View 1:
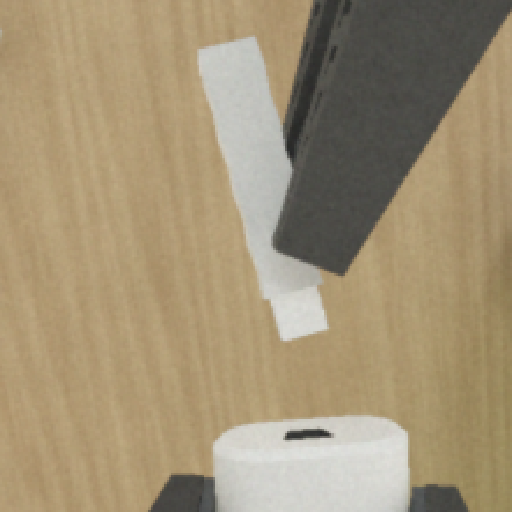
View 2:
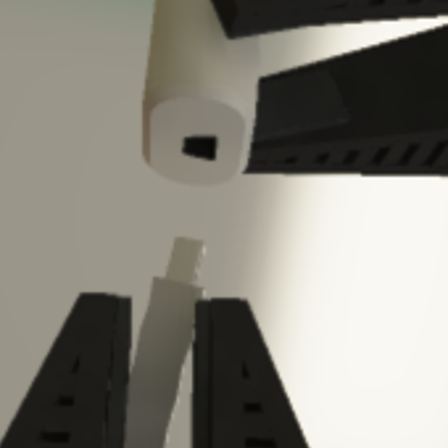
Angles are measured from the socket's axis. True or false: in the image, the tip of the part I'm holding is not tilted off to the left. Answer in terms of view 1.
True

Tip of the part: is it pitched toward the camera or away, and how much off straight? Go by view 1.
Toward, 7°
